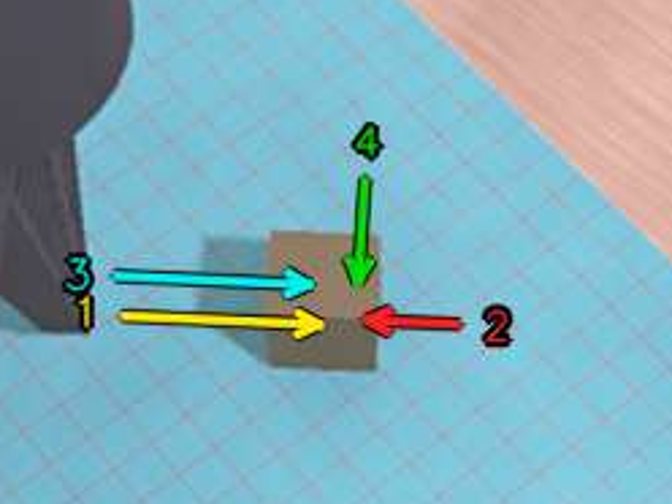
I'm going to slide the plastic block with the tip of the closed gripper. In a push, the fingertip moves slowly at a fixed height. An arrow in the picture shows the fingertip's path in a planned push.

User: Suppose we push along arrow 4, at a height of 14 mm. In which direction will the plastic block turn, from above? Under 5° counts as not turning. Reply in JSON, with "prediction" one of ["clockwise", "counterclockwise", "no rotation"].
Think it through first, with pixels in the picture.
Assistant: The push goes from (365, 179) to (358, 281).
In the picture, it goes mostly down.
The center of mass is at (324, 302).
The push's line passes right of the center of mass.
Pushing down, right of the center of mass, turns it clockwise.
Answer: {"prediction": "clockwise"}
